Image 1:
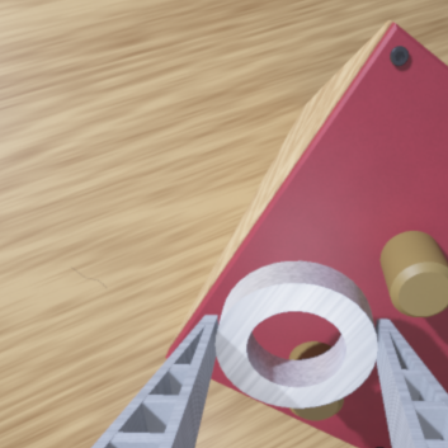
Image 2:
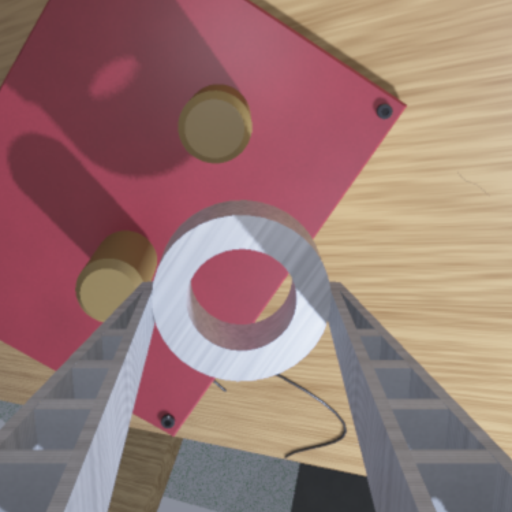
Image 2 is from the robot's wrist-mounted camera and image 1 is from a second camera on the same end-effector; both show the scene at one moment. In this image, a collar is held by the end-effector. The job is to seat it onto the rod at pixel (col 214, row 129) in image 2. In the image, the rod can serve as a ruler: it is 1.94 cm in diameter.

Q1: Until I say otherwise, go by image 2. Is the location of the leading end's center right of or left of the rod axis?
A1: Right
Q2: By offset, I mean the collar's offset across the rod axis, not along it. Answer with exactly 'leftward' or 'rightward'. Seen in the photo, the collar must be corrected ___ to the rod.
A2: leftward
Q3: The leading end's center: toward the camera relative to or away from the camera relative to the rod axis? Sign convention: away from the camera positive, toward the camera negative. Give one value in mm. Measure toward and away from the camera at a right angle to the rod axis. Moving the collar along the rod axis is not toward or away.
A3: 37.7
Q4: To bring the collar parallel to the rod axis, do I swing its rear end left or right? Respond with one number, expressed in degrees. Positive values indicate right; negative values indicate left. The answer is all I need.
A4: 0
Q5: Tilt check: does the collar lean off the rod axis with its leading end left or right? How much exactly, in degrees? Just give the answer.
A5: 0°
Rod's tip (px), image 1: [315, 405]
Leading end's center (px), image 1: [297, 325]
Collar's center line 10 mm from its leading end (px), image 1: [296, 348]
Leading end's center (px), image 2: [241, 278]
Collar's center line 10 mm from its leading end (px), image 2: [241, 298]
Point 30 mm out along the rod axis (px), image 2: [206, 156]
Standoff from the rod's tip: 5.4 mm
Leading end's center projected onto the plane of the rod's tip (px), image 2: [241, 268]
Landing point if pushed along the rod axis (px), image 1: [297, 313]
